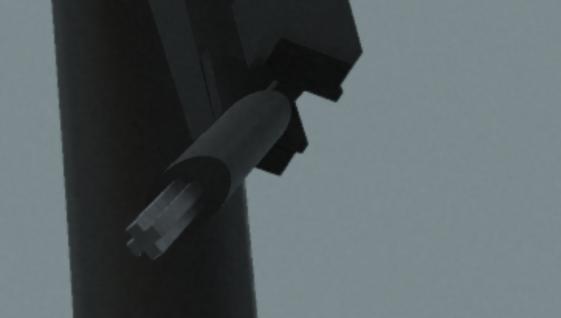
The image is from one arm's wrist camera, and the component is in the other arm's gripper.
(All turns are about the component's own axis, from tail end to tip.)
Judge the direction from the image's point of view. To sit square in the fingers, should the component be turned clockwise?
No
